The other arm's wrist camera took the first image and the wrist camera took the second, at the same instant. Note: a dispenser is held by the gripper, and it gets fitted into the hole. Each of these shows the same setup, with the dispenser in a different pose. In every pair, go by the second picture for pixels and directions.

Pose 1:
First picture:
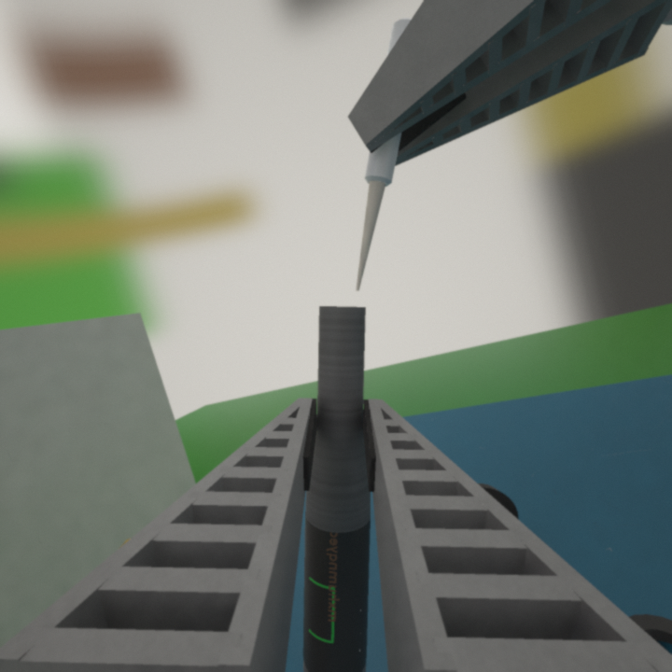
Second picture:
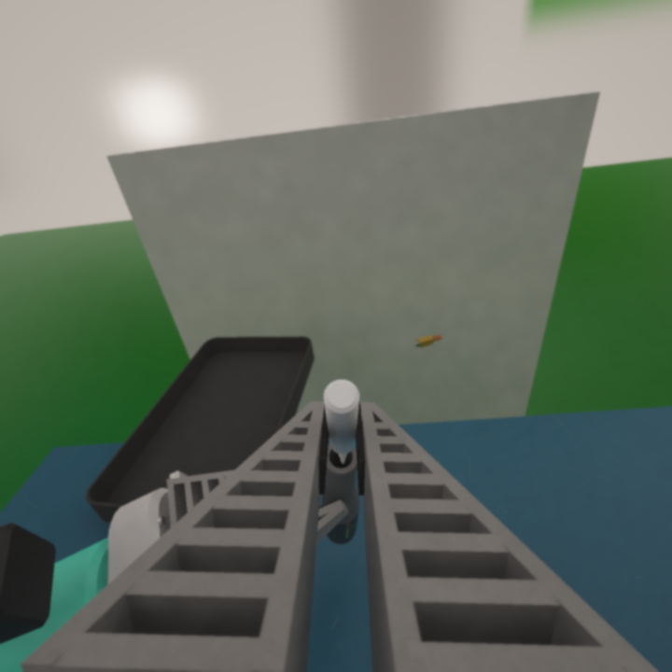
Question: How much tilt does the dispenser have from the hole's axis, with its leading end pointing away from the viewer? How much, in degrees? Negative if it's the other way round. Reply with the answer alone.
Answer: 10.1
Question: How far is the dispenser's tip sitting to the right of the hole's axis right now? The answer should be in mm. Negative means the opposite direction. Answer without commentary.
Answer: 0.9
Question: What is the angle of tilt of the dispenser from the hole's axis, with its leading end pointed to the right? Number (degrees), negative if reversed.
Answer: 0.5
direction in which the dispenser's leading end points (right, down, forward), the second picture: [0.02, 0.51, 0.86]

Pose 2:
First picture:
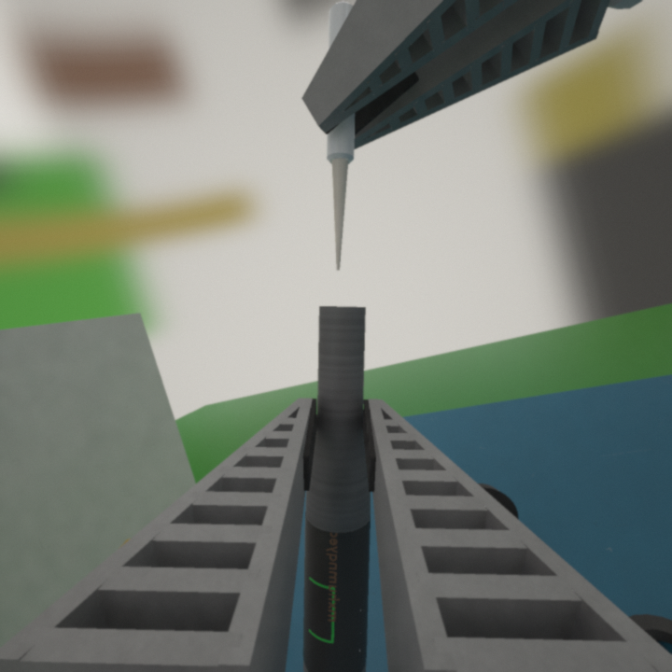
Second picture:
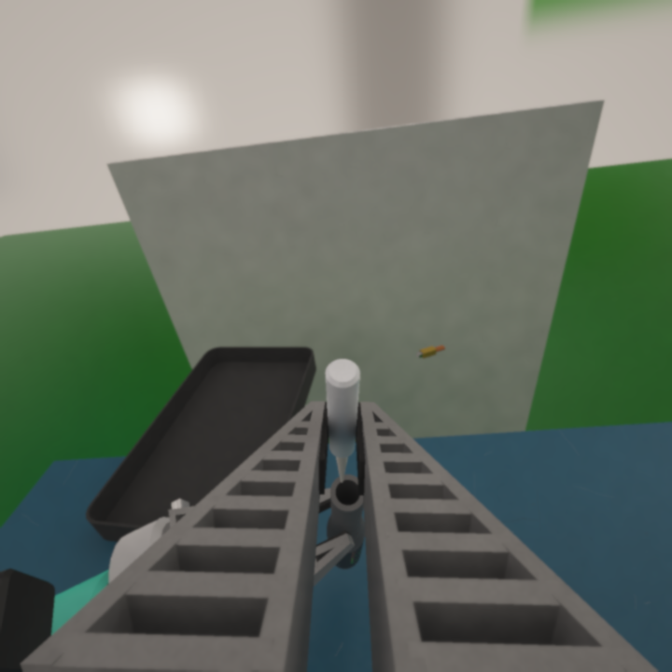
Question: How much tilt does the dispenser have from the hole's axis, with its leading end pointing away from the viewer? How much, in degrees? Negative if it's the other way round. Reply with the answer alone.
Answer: -0.1
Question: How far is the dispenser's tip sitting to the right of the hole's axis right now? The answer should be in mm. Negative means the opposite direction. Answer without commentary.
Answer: -2.6
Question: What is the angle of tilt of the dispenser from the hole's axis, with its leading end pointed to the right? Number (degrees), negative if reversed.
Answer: 0.1
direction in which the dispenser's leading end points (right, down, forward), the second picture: [0.01, 0.65, 0.76]

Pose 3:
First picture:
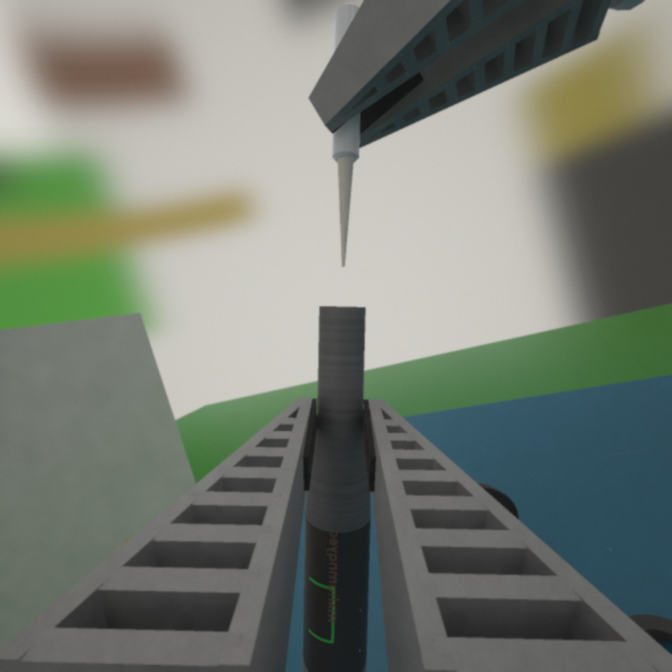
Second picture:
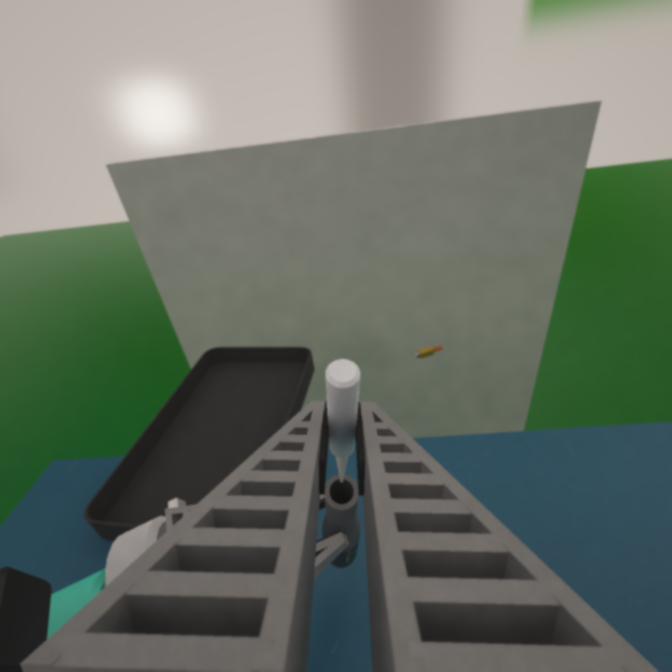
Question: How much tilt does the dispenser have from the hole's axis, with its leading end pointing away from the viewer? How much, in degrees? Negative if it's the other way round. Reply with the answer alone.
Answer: 0.0
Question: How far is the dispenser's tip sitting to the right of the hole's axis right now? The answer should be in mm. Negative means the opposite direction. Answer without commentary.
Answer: 0.0
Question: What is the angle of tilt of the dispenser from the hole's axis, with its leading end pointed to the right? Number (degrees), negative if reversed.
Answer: 0.0
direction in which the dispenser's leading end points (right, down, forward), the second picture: [0.01, 0.65, 0.76]

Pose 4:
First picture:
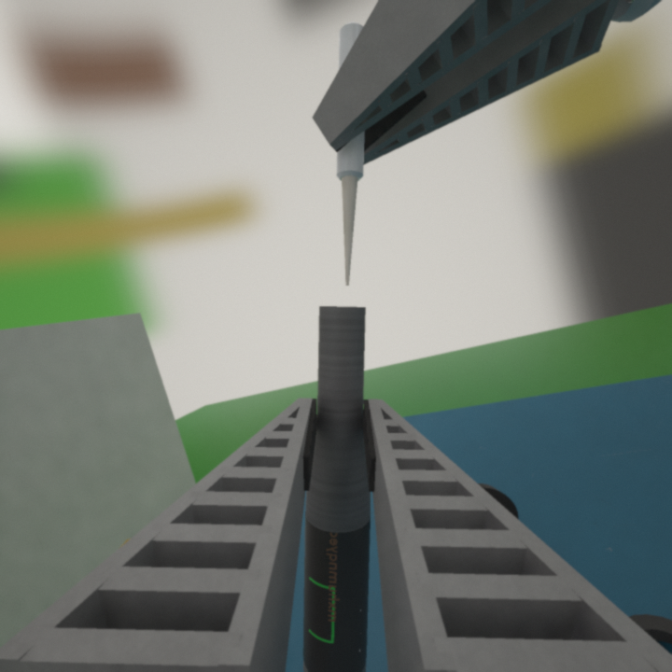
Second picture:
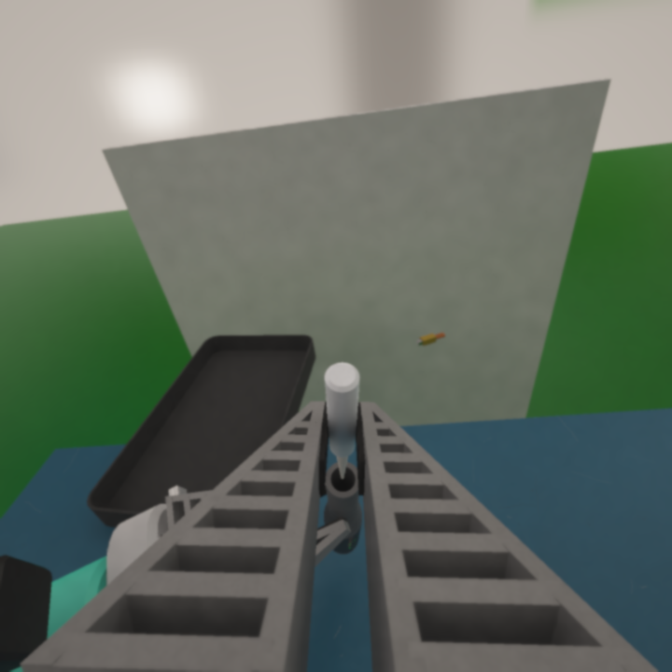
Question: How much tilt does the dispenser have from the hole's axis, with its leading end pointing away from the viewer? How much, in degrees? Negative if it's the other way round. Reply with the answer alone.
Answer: 0.0
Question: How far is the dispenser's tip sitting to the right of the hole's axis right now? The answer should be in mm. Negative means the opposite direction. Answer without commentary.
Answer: -0.3
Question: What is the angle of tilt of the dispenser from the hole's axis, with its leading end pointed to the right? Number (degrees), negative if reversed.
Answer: 0.0
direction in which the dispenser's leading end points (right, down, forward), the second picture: [0.01, 0.62, 0.78]

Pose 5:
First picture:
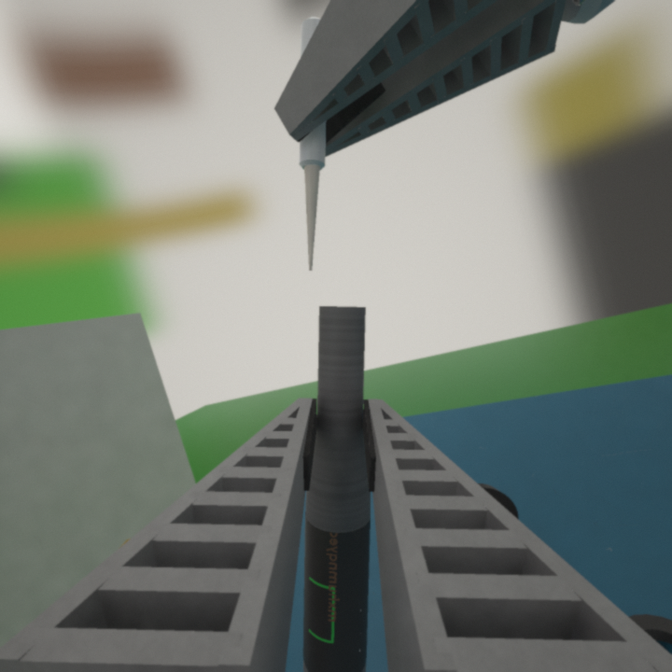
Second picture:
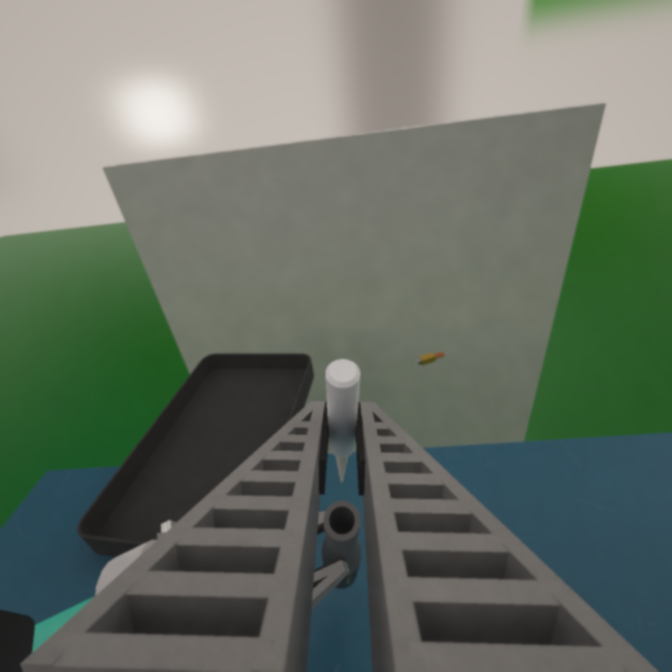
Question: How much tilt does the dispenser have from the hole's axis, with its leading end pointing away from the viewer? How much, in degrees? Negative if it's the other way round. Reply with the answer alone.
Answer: 0.0
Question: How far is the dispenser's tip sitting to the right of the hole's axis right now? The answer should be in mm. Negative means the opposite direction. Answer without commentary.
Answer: -0.3
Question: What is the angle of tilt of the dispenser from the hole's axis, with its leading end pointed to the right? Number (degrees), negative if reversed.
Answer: 0.0
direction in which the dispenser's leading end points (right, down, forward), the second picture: [0.01, 0.65, 0.76]

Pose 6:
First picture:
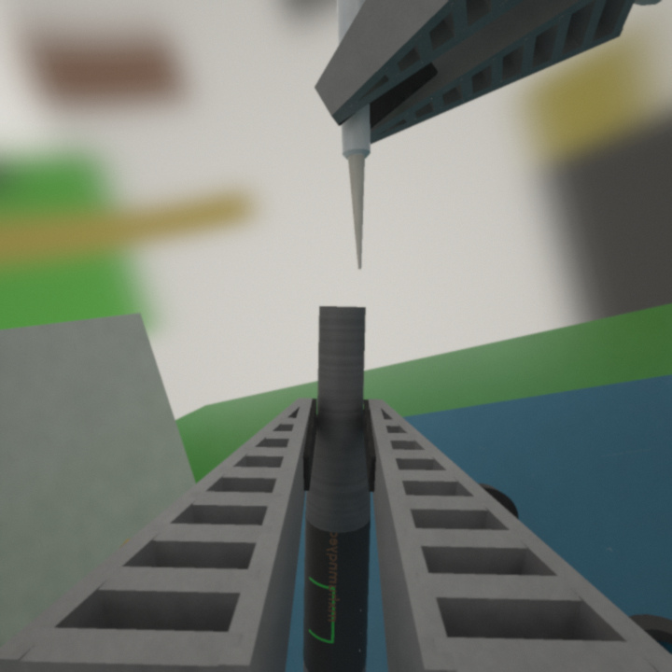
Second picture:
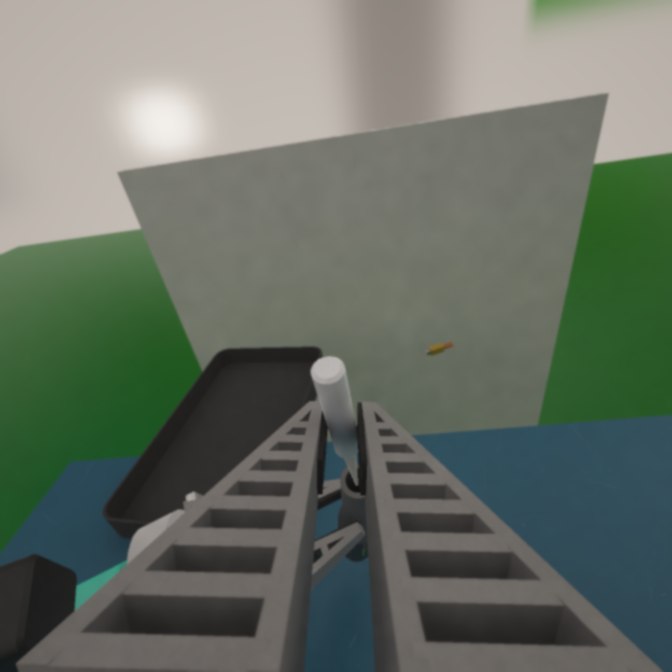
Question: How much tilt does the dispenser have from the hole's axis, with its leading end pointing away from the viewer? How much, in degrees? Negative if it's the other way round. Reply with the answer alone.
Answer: -1.2
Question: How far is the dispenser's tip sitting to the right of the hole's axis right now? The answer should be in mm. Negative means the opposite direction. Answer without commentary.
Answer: -0.2
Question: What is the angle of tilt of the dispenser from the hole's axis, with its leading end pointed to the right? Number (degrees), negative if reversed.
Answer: 5.7
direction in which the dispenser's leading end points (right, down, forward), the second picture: [0.14, 0.67, 0.73]
